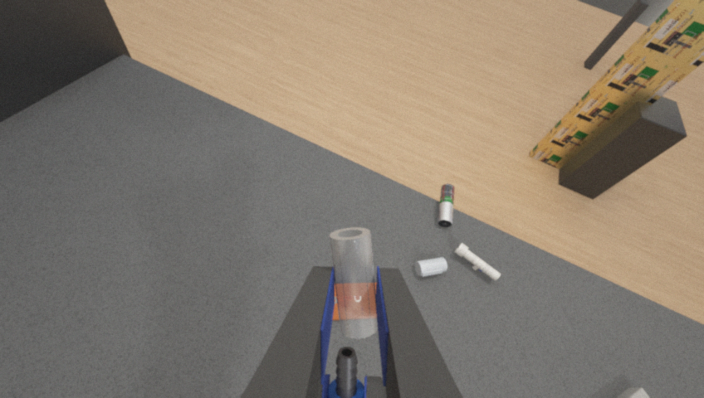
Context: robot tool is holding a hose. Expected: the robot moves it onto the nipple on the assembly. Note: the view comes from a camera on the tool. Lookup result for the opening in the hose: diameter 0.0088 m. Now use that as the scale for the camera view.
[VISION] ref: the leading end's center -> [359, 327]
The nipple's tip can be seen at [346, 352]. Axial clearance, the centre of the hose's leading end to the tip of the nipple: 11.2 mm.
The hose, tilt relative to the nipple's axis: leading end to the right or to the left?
Right
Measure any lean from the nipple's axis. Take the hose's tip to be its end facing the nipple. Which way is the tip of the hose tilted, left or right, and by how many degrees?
Right, 7 degrees
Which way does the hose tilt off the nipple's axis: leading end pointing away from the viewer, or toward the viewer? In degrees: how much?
Toward, 2°
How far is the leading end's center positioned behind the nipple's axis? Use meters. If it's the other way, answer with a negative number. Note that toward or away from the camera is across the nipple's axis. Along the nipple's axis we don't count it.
0.000
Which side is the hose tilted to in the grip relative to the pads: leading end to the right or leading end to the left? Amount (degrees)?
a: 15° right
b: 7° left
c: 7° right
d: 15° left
c
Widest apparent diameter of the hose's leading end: 38 px
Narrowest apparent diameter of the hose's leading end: 23 px
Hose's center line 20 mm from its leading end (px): [354, 276]
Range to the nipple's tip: 12.9 cm
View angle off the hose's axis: 57°
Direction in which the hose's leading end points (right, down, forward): [0.10, 0.98, 0.18]
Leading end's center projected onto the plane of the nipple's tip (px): [358, 353]
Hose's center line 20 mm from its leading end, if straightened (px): [360, 277]
